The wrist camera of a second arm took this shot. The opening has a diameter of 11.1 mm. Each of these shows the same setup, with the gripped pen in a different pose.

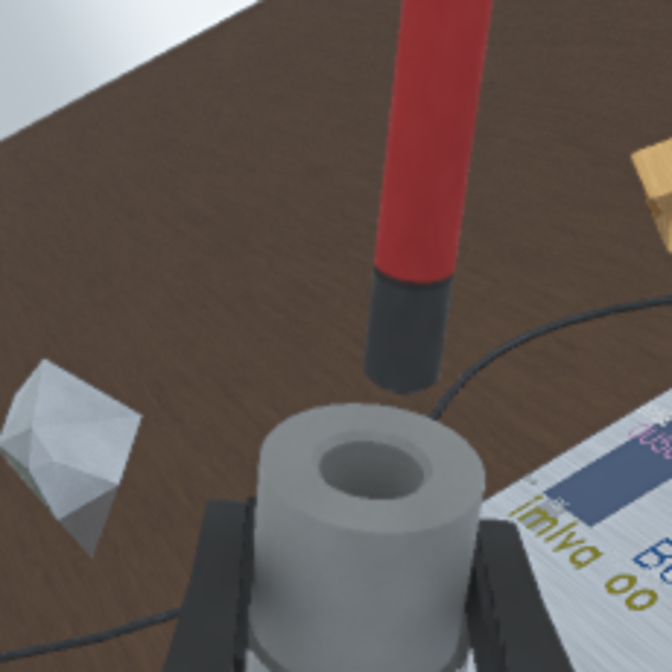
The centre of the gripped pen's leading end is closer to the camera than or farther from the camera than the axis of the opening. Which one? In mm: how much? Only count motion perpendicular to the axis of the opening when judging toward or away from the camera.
closer, 3.5 mm
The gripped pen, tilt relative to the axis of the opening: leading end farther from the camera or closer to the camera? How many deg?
0°
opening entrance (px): x=371, y=463

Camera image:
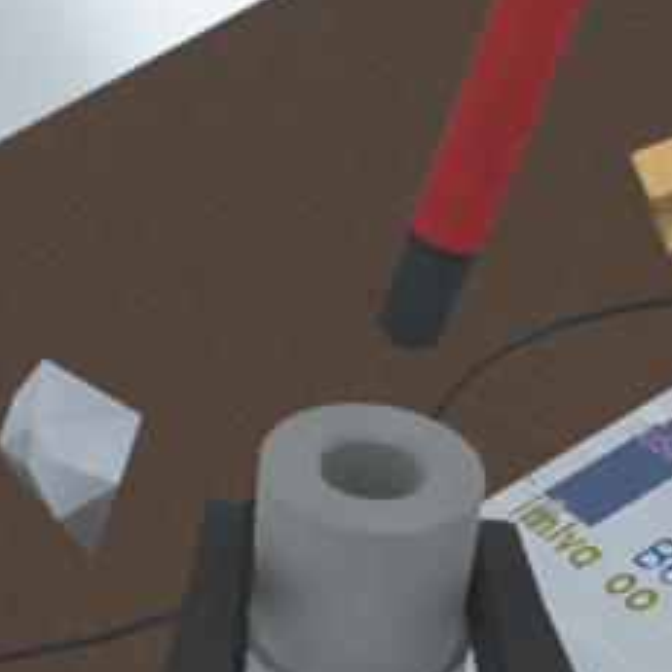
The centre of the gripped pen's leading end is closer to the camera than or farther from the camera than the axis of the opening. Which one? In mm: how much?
farther, 8.4 mm
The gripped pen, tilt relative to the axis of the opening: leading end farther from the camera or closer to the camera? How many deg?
farther, 2°
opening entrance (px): x=371, y=463
